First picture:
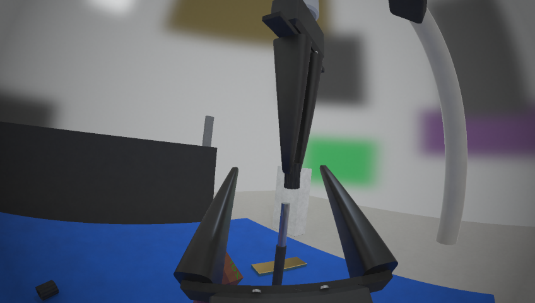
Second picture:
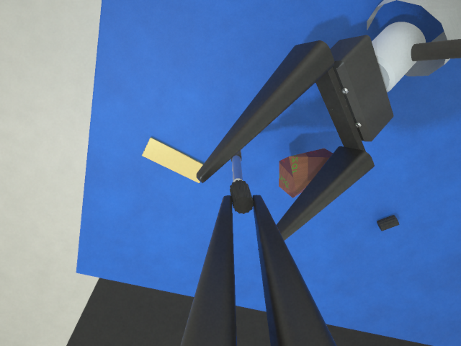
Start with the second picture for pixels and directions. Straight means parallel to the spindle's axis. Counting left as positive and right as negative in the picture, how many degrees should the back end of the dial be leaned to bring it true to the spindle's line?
5°

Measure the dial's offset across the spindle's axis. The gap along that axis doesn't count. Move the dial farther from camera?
Yes

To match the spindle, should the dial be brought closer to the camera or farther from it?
Farther

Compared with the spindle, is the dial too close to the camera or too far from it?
Too close
